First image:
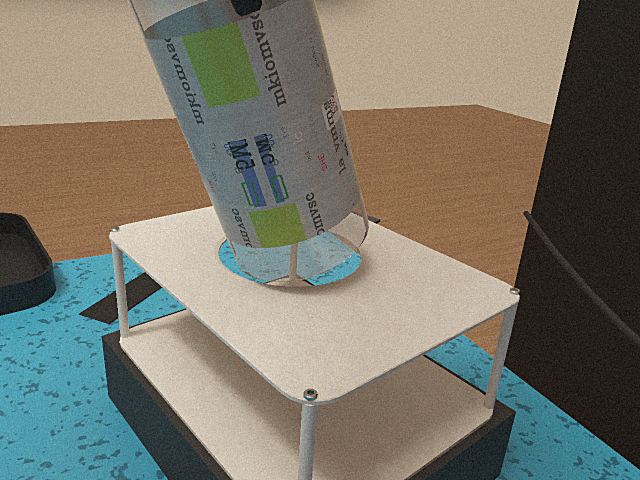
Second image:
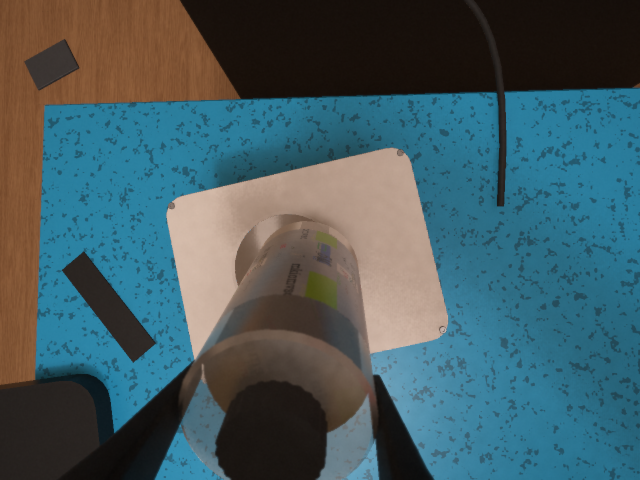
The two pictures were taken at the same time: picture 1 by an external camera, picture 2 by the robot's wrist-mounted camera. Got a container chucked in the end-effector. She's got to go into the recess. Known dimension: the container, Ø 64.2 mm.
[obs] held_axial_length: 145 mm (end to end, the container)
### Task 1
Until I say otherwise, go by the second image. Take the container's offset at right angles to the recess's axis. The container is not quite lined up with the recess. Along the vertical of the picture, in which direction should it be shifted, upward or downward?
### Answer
Upward

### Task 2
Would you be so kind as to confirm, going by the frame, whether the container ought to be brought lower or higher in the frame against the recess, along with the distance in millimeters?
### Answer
Higher, 1.4 mm

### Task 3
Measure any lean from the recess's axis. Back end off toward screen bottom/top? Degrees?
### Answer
Toward screen bottom, 20°

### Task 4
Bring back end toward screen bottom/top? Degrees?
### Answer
Toward screen top, 20°

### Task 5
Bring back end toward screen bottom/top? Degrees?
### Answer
Toward screen top, 20°

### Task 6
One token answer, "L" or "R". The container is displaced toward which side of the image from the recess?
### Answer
R
